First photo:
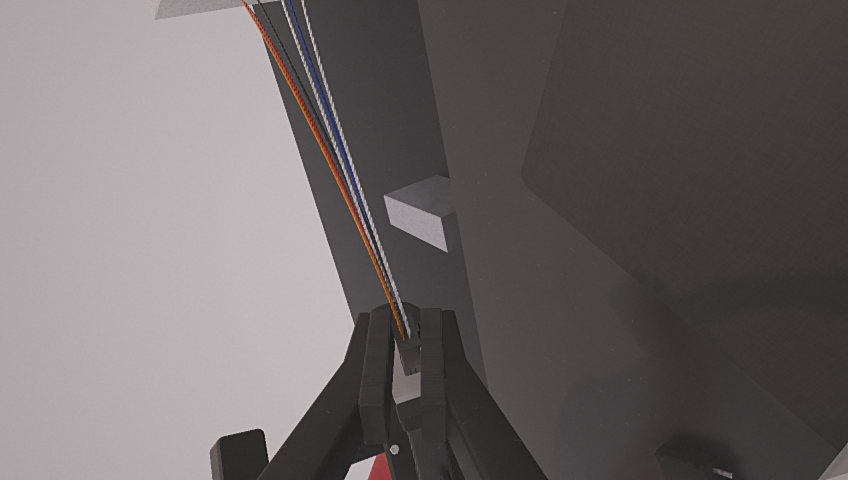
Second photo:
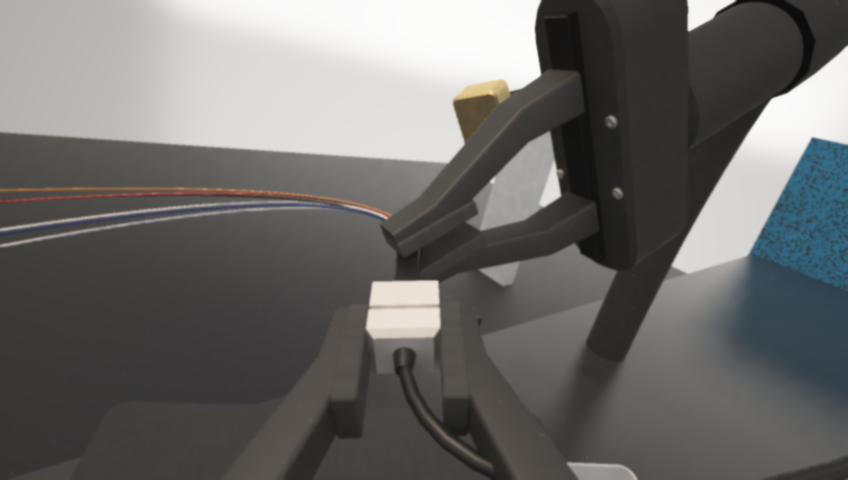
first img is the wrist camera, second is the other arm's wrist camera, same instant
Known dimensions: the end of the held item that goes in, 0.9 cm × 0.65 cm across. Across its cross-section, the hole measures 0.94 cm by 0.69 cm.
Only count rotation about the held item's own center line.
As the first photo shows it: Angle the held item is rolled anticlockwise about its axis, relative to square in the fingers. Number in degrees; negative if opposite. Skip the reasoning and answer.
16

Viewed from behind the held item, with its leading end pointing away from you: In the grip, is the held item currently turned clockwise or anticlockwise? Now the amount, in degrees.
Anticlockwise, 16°

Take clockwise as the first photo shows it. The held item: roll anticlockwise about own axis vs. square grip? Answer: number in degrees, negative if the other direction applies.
16
